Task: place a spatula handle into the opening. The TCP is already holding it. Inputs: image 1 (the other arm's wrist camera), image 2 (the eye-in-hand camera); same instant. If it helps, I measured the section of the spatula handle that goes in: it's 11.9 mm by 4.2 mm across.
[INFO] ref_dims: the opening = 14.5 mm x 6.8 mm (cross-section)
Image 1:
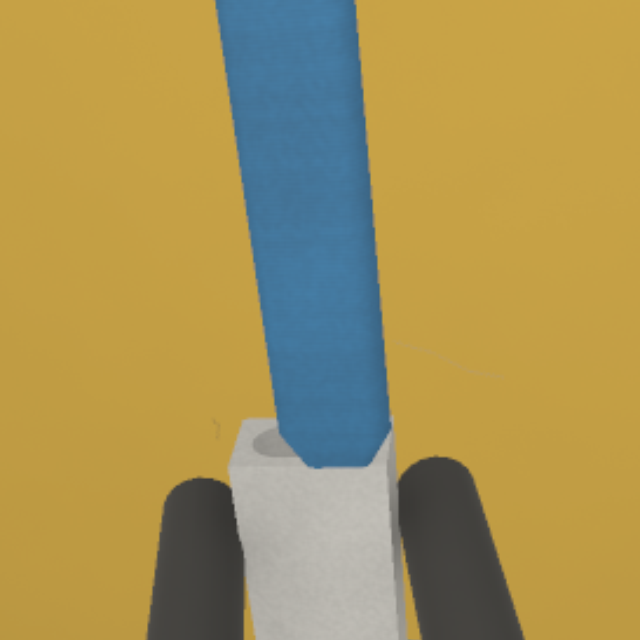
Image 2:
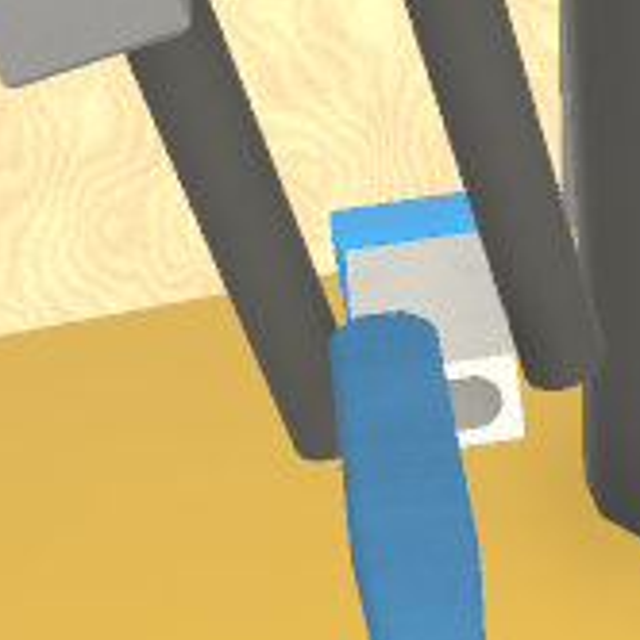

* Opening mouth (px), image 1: (312, 441)
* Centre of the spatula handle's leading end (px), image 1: (338, 461)
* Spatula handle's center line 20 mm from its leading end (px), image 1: (318, 286)
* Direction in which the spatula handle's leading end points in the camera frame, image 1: [0.10, 0.78, 0.61]
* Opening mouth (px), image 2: (441, 407)
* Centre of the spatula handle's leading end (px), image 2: (381, 324)
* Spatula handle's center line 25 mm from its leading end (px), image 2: (396, 431)
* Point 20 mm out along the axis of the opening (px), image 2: (453, 491)
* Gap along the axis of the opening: 6.2 mm
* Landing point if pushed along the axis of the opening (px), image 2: (378, 300)
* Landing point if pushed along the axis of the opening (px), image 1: (343, 509)
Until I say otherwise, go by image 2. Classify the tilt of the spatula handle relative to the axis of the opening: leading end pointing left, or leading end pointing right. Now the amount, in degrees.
Left, 1 deg
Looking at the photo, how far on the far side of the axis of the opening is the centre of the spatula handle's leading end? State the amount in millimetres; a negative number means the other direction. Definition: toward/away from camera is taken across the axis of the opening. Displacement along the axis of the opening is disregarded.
-14.2
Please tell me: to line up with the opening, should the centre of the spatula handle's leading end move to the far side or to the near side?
Far side
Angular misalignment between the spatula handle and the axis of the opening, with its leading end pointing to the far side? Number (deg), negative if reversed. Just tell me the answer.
0
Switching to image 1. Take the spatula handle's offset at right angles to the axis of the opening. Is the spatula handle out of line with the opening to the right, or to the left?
right
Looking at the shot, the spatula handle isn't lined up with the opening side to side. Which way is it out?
Right
